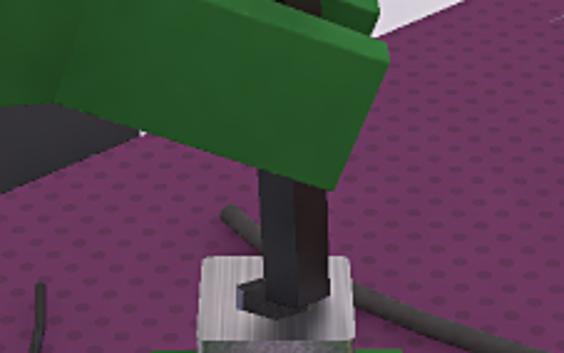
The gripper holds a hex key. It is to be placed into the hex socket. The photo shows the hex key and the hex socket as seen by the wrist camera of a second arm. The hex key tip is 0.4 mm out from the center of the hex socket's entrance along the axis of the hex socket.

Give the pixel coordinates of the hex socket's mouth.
[275, 296]

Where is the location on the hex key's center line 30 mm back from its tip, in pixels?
[284, 14]

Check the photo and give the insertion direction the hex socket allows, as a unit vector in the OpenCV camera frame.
[0.01, 0.87, 0.50]

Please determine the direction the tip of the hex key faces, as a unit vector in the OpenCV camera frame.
[0.05, 0.83, 0.55]

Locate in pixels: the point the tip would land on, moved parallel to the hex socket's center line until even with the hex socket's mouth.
[296, 294]

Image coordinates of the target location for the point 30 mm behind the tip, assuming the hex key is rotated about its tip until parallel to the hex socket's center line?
[297, 5]

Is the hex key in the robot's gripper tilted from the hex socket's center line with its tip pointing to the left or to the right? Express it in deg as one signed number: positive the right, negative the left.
+2

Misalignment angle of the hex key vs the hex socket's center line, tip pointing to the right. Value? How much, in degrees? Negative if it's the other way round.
+2

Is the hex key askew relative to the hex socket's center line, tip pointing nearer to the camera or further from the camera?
further

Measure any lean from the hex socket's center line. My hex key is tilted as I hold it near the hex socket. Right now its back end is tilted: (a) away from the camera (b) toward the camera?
b

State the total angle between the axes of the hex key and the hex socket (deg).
4 deg
